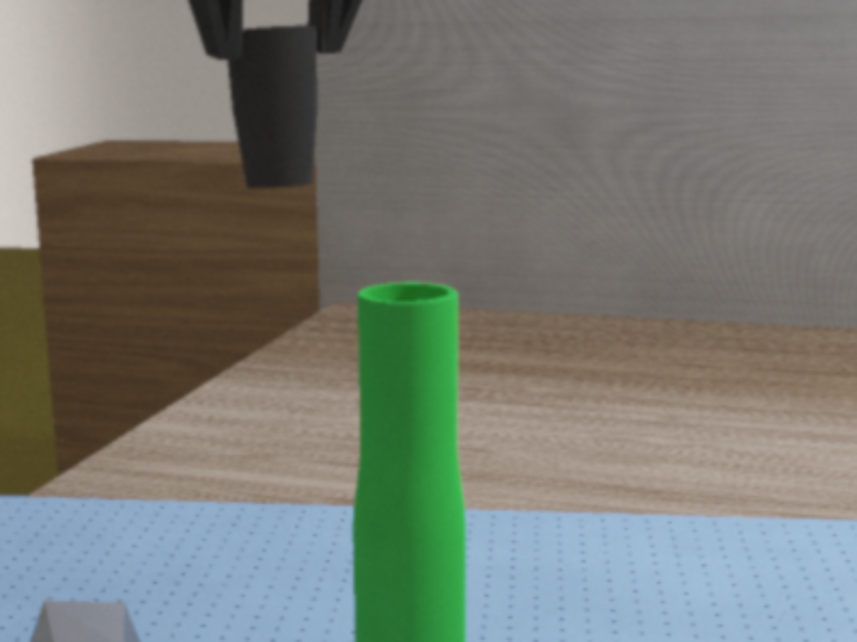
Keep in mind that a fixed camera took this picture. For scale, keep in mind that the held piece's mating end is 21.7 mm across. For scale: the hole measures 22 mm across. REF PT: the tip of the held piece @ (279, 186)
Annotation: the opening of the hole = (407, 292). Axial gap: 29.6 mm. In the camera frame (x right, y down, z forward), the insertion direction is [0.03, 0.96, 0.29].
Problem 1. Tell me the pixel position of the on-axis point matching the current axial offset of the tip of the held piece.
(406, 179)
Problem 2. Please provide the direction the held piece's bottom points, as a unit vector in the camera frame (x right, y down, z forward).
[0.06, 0.98, 0.20]
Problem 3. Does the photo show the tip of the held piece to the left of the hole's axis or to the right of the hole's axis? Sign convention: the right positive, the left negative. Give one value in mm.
-32
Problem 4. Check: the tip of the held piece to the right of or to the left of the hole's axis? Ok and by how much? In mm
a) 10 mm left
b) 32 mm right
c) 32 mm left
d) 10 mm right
c
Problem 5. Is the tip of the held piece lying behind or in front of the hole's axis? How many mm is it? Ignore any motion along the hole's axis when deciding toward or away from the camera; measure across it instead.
Can't tell exactly from this view: probably between 13 mm in front and 2 mm in front. A closer look or another angle would help.
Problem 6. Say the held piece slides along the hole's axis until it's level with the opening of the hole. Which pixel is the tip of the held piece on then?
(283, 299)
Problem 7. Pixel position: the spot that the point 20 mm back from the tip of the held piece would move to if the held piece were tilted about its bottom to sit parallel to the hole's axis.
(277, 106)
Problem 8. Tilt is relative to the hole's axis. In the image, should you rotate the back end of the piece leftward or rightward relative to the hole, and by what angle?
Rightward, 2°
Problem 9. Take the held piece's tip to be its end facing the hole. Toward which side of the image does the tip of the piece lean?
Right
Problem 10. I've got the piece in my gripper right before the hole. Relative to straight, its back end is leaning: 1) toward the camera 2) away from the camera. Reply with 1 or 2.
2
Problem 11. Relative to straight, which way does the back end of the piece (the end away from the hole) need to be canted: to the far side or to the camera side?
Camera side
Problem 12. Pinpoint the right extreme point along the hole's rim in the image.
(449, 291)
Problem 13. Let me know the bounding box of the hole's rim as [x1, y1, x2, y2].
[365, 283, 449, 301]
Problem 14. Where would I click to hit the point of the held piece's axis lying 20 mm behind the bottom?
(274, 106)
